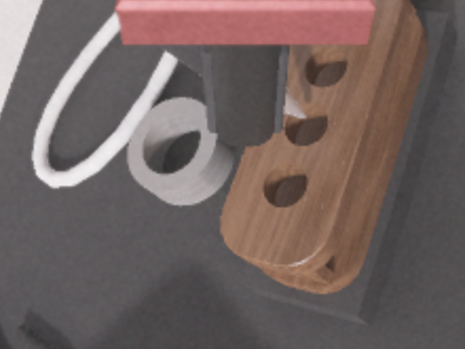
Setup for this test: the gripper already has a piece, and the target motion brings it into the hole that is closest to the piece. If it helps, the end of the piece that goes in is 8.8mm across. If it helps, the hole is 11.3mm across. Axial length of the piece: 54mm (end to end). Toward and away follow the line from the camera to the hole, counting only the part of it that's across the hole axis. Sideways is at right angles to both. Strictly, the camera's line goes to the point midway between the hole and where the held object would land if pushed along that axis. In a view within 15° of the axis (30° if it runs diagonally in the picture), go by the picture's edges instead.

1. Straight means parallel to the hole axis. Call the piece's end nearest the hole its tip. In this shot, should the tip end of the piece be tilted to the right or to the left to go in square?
It should be tilted to the left.

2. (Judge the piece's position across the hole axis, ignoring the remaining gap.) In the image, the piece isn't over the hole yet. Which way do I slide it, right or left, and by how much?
Left, 1 mm
